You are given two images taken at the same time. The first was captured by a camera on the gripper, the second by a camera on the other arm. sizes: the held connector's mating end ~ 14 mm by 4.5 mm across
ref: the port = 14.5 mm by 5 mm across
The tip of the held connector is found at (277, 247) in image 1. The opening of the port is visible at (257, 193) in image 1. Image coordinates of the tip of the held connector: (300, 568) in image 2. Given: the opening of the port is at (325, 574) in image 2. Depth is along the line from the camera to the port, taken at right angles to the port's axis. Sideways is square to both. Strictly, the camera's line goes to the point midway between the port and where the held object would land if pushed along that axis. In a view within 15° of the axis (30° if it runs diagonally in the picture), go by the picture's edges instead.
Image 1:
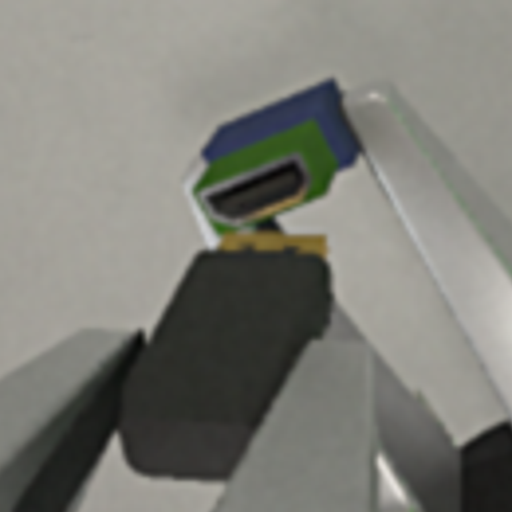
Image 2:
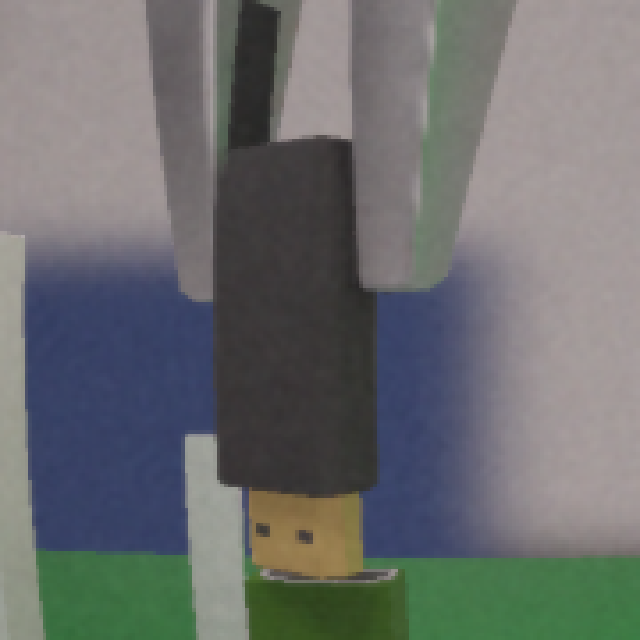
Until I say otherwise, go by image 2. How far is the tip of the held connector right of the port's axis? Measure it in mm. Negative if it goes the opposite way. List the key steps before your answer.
Tip at (300, 568), port at (325, 574)
Gap along the axis ≈ 2.5 mm
Pushed straight in, it lands at (301, 591)
Its miss has a component of 24.4 px left
Scale that way ≈ 8.85 px/mm
Offset = 24.4 / 8.85 = 2.8 mm
So: -2.8
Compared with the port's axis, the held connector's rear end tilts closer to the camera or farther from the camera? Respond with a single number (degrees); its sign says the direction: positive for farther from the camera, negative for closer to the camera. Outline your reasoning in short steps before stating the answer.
If it were straight, the held connector would be seen about 77° from end-on
It's seen about 76° from end-on
Its rear end leans 77 - 76 = 1° closer to the camera, so its tip points farther from the camera
So: -1
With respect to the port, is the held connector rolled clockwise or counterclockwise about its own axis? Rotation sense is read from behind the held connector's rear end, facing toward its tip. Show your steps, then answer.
Across its tip, its midline runs from (255, 560) to (349, 577)
Matched to the port, that would run from (241, 566) to (362, 571)
So it's rolled about 24° clockwise
So: clockwise
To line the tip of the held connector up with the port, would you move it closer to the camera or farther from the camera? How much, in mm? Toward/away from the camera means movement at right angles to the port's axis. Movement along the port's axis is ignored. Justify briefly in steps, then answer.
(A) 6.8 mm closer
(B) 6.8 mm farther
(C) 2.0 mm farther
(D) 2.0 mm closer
Image 2: tip at (300, 568), port at (325, 574)
Image 1: tip at (277, 247), port at (257, 193)
Let g be the gap along the axis, d the offset away from image 2's camera, and s the offset to the right in image 2
s ≈ -2.8 mm
In image 2 it looks 0.8 mm out along the axis: 0.97 g + 0.24 d = 0.8
In image 1 it looks 5.7 mm across the axis (right is positive): -0.96 d + 0.28 s = 5.7
Solving: g = 2.5 mm, d = -6.8 mm
So: B
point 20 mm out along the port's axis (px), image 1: (220, 263)
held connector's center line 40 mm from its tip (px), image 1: (202, 425)
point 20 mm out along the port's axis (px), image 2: (317, 400)
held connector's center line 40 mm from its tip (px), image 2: (293, 190)
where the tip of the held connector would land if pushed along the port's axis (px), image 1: (280, 238)
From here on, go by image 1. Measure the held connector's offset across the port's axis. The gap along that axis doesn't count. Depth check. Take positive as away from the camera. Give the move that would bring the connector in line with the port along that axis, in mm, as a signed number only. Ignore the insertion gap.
-4.8
